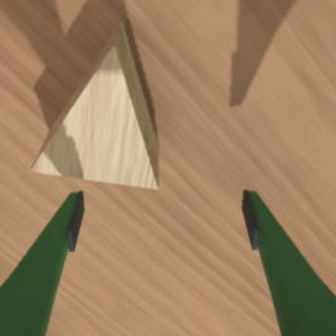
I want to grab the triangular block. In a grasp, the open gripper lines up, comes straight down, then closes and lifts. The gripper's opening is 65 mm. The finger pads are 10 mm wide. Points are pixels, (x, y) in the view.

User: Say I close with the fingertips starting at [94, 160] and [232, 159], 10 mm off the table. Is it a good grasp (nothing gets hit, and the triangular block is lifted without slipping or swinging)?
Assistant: No.
